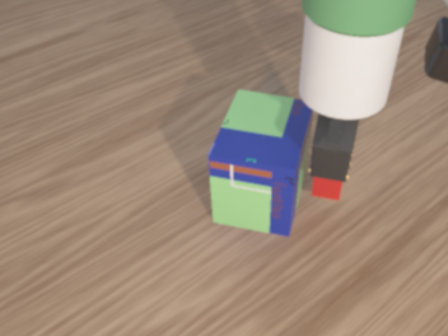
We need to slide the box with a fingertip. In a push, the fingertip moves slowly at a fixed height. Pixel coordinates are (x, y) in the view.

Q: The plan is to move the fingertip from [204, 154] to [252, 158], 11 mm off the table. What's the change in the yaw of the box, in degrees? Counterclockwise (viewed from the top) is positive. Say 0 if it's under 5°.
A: -12
